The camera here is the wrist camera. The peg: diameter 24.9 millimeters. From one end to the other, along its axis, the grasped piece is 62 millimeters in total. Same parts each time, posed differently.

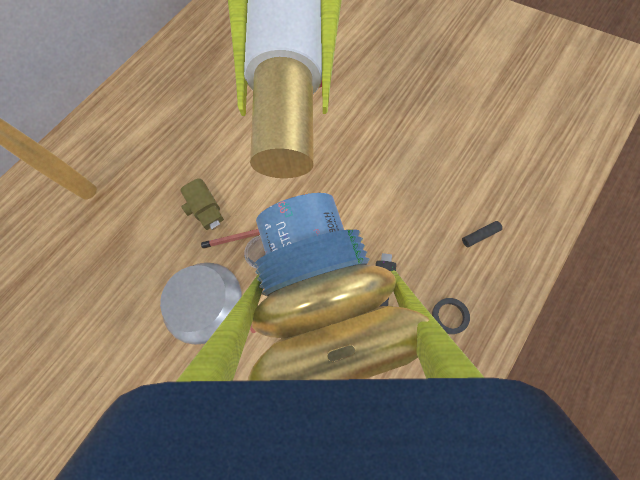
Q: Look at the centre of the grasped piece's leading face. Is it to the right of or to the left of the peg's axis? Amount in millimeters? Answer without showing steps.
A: 5.2 mm right

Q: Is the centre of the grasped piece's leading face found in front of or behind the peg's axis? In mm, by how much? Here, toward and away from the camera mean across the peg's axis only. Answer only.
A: 0.1 mm behind

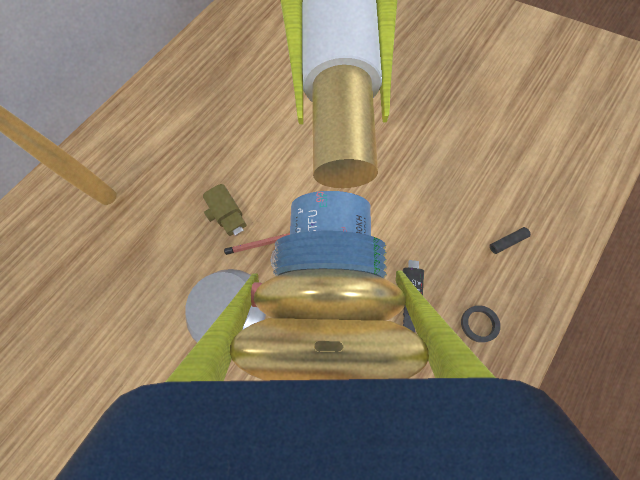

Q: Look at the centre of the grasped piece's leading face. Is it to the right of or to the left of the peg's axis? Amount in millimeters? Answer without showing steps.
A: 6.0 mm left

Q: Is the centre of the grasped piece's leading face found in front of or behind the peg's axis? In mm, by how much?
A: 4.2 mm behind

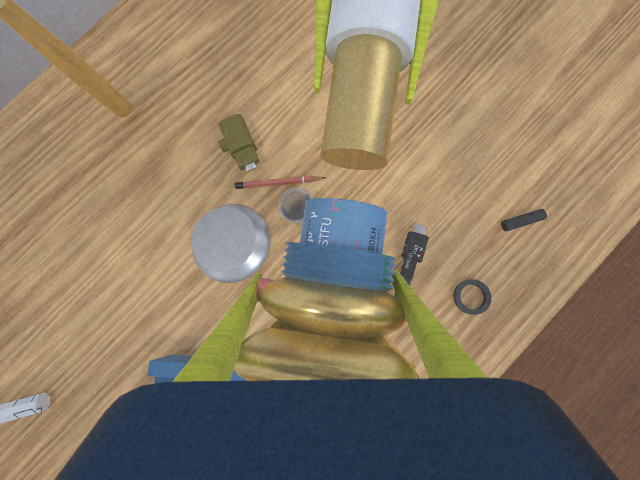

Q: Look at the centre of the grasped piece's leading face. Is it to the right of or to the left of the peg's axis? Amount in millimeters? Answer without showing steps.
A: 0.2 mm left

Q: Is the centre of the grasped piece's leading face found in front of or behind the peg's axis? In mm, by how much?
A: 3.0 mm behind

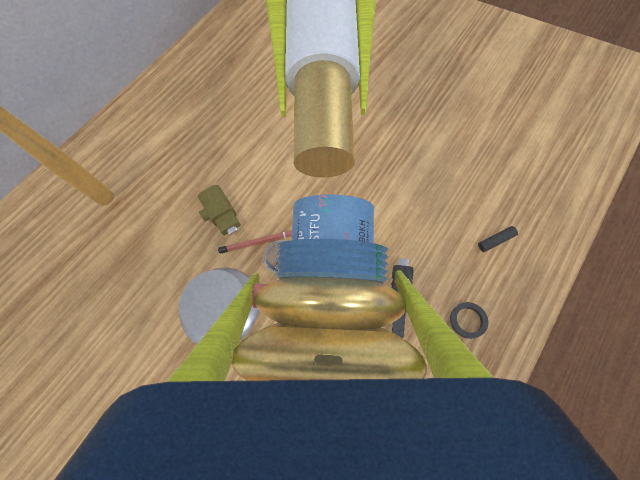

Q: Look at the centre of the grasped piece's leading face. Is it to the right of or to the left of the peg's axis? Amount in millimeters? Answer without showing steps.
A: 3.3 mm right

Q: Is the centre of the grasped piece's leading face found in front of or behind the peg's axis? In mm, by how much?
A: 3.2 mm in front

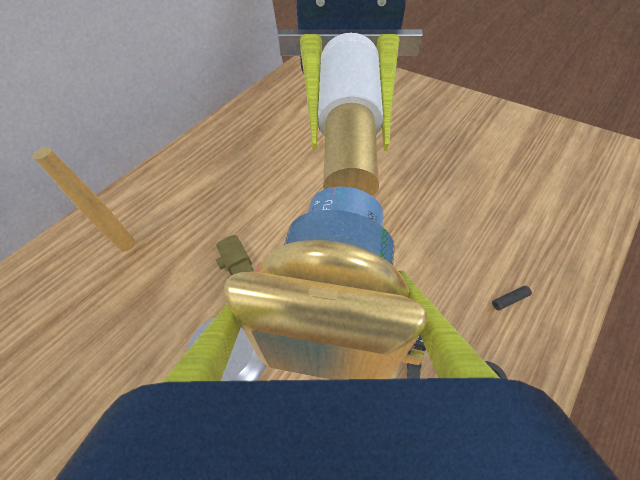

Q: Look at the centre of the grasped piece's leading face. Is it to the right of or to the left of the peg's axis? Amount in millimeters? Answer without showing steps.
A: 2.2 mm left

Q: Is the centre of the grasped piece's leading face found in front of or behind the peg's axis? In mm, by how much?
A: 3.9 mm in front

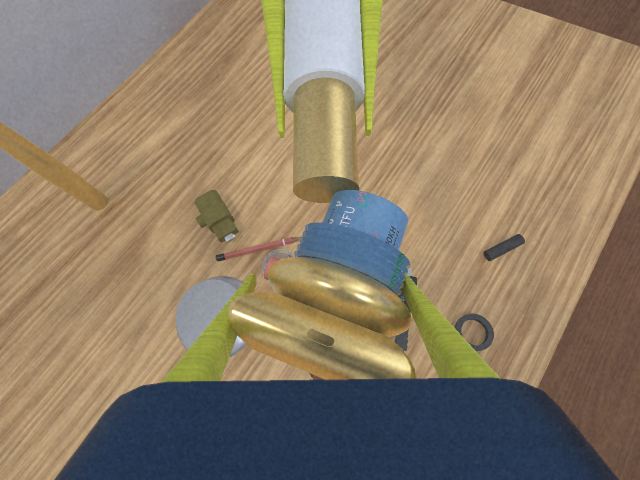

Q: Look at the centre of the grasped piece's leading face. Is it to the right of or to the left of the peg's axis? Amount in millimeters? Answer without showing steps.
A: 16.3 mm right

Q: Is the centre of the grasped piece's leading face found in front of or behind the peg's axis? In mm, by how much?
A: 7.8 mm behind

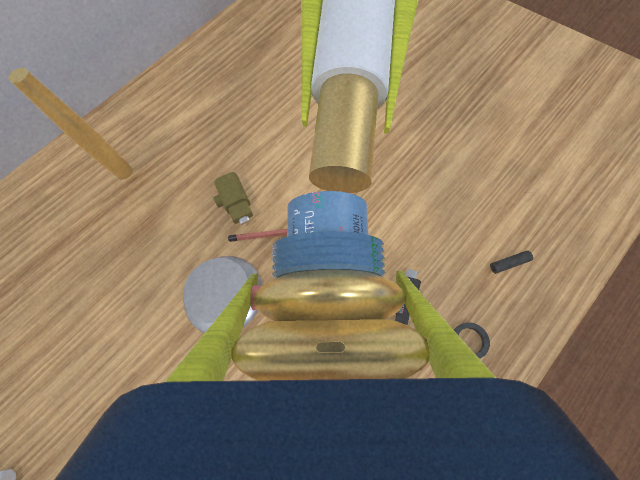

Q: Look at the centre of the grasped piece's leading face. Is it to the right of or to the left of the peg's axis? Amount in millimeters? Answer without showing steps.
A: 3.9 mm left

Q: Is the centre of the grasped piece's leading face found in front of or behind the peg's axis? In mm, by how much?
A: 0.3 mm behind

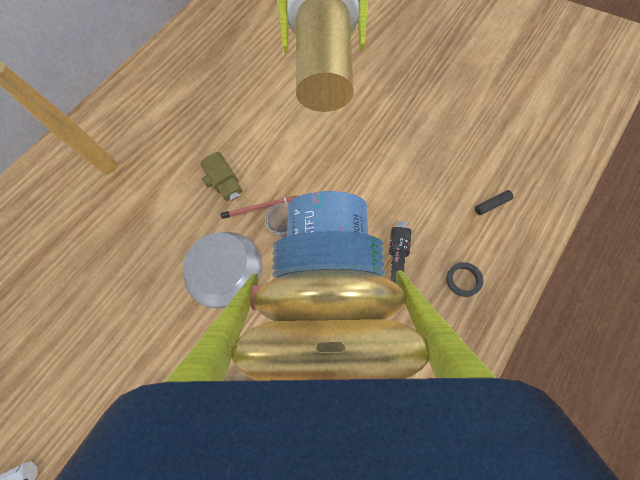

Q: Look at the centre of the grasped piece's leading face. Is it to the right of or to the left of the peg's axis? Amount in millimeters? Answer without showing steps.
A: 0.0 mm

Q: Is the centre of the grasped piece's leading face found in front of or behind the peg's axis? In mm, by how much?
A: 0.0 mm
